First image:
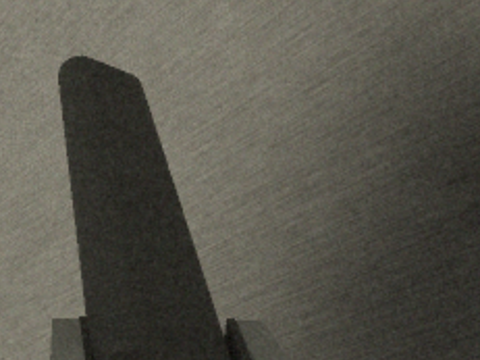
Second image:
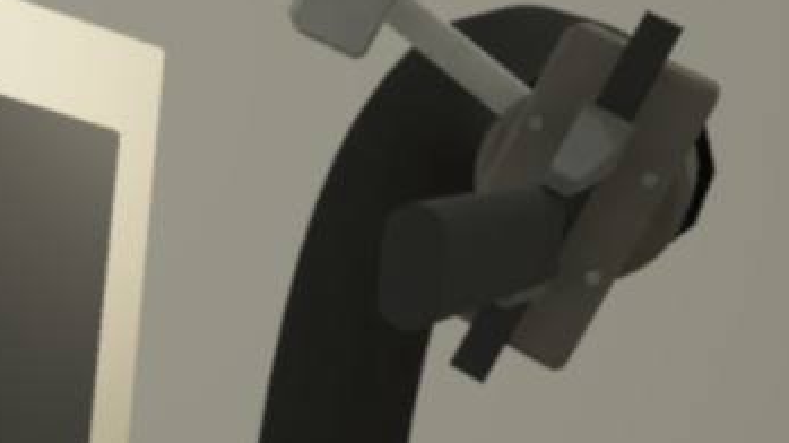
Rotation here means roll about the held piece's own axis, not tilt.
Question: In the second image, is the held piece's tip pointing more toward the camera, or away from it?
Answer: Toward
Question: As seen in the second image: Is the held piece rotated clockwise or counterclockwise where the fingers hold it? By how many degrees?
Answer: Counterclockwise, 23 degrees
